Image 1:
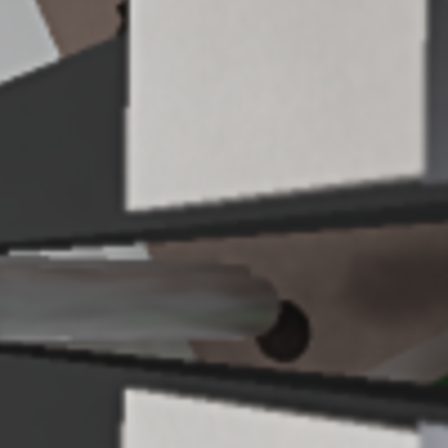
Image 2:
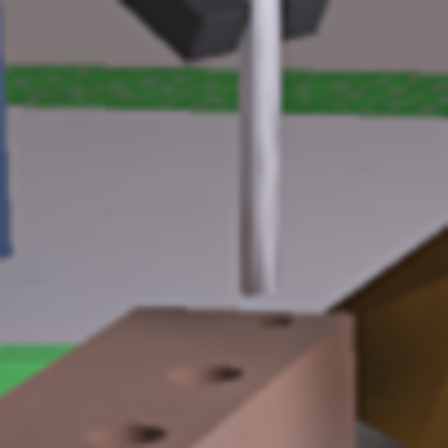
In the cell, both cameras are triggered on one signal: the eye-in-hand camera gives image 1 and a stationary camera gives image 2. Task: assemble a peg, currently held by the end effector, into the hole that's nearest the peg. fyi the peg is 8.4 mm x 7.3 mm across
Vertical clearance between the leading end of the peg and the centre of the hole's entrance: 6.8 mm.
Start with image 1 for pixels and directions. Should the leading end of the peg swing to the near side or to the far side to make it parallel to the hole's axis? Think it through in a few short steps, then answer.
If it were straight, the peg would be seen about 31° from end-on
It's seen about 36° from end-on
Its rear end leans 36 - 31 = 5° to the far side, so its leading end points to the near side
=> far side

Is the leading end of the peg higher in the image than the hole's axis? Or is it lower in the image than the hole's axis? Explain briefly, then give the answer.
Leading end at [253, 305], hole at [282, 331]
Gap along the axis ≈ 6.8 mm
Pushed straight in, it lands at [283, 303]
Its miss has a component of 28.0 px toward the top of the picture
Scale that way ≈ 8.38 px/mm
Offset = 28.0 / 8.38 = 3.3 mm
=> higher

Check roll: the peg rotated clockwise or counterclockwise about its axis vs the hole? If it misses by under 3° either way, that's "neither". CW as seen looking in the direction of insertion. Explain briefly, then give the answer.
Across its leading end, its midline runs from [243, 271] to [262, 340]
Matched to the hole, that would run from [239, 273] to [266, 338]
So it's rolled about 8° clockwise
=> clockwise

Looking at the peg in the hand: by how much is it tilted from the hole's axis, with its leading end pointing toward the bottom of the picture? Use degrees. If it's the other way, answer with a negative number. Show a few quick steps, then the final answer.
Leading end at [253, 305]
30 mm back along its center line: [78, 304]
If it were straight, that would be at [98, 317]
The difference has a component of 15.1 px toward the top of the picture
At about 9.74 px/mm, that's 15.1 / 9.74 = 1.6 mm
Its rear end leans asin(1.6 / 30) = 3° that way, so its leading end points toward the bottom of the picture
=> 3
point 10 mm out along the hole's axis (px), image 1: [237, 336]
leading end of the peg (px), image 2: [258, 289]
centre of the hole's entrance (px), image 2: [273, 322]
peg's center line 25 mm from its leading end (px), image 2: [259, 155]
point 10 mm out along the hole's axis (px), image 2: [271, 268]
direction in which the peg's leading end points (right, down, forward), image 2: [0.00, 0.96, 0.29]
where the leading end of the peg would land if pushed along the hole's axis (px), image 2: [259, 325]
